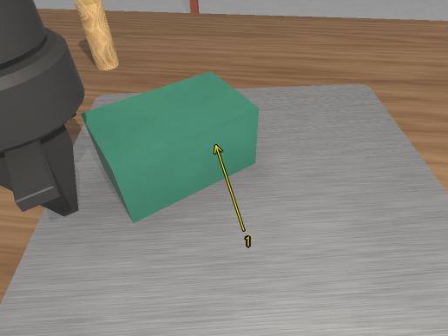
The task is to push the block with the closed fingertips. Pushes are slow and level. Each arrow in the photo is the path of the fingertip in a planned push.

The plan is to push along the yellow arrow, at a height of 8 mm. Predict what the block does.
It slides, and turns counterclockwise by about 35° (seen from above).
